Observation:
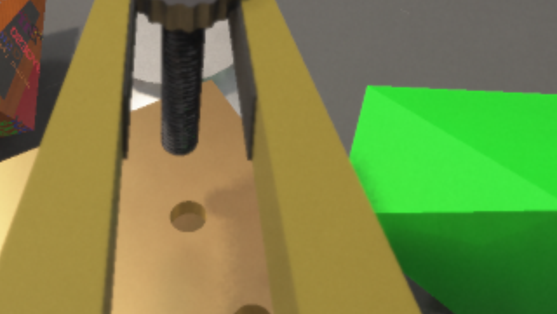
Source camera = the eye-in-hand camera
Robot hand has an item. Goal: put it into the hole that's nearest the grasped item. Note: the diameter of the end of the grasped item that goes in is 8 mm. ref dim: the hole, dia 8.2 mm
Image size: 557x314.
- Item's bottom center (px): [179, 140]
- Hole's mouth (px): [188, 216]
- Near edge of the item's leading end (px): [180, 156]
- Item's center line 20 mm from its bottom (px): [181, 80]
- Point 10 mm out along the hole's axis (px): [186, 186]
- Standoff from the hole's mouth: 23.3 mm
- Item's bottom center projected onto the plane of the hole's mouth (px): [185, 212]
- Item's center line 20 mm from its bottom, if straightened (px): [174, 69]
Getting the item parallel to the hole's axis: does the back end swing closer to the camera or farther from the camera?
Farther
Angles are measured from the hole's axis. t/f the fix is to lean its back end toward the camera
false
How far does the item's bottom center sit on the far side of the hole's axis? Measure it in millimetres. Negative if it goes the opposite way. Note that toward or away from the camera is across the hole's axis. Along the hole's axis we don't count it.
1.0
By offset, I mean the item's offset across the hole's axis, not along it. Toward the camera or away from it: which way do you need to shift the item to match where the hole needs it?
Toward
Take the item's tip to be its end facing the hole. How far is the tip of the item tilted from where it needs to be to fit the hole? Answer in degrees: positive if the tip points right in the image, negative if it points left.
-4°
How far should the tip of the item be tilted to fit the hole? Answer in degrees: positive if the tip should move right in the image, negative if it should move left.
+4°
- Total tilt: 10°
